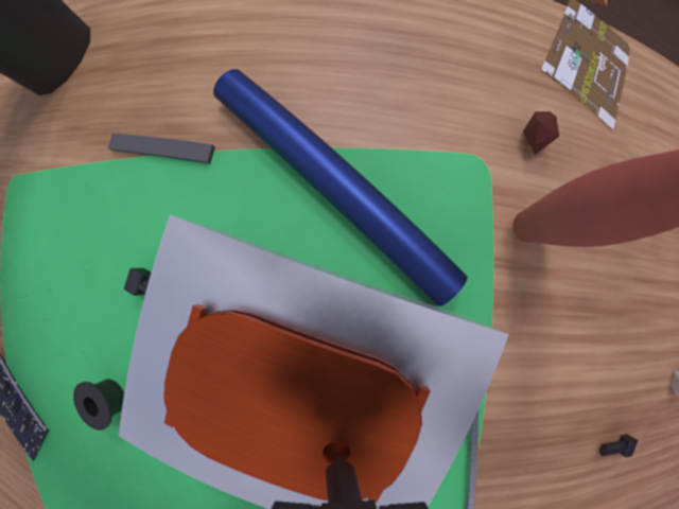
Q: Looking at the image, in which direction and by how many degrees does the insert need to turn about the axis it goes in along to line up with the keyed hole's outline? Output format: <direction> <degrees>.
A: clockwise 19

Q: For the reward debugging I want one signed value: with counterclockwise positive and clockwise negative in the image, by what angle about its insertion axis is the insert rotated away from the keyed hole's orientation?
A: 19°

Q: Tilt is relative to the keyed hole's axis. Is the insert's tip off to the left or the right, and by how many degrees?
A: The left, 6°

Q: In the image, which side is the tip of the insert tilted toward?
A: Left

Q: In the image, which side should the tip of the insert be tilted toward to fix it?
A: Right

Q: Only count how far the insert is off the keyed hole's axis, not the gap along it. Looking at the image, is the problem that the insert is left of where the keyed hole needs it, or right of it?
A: It's right of it.
